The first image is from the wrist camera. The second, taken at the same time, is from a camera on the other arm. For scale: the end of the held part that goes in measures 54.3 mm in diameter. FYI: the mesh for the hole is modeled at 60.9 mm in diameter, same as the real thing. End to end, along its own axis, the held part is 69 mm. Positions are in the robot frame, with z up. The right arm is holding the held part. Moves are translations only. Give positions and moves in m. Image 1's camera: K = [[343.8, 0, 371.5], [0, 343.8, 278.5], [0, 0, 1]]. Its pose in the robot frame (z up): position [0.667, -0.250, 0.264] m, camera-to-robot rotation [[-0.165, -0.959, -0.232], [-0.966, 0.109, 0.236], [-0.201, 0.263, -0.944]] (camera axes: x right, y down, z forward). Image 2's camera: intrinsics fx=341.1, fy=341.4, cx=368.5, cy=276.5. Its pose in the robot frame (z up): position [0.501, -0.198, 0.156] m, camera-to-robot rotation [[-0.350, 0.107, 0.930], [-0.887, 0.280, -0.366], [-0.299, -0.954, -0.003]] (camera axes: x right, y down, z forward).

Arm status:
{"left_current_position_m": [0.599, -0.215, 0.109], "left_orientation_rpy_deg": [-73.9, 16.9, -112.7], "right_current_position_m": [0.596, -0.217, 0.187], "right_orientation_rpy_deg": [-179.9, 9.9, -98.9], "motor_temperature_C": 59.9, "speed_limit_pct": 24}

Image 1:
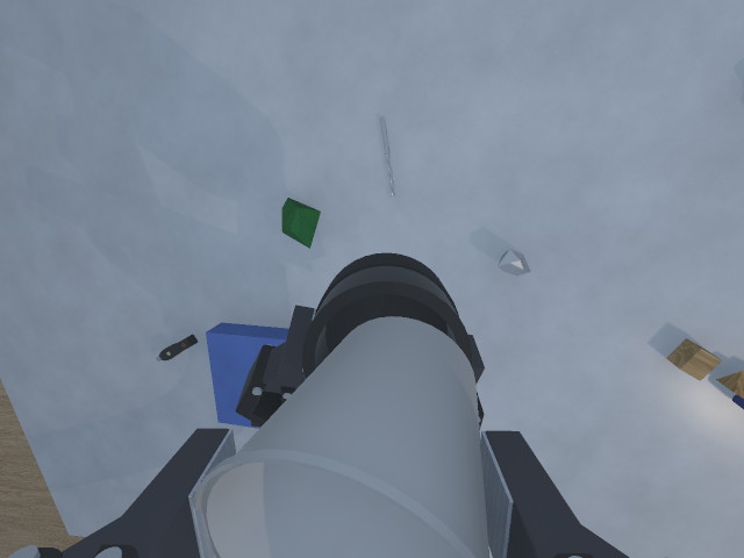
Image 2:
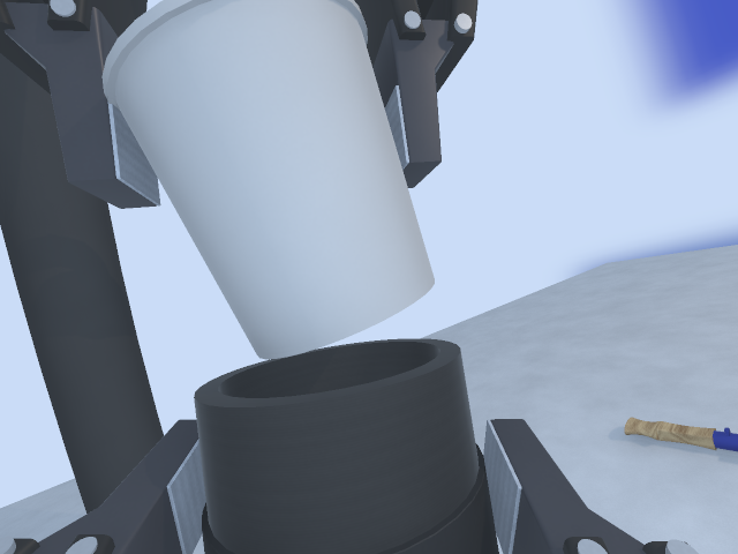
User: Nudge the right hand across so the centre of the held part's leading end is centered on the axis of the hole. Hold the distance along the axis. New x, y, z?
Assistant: [0.597, -0.211, 0.188]
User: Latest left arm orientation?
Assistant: [-73.9, 16.9, -112.7]
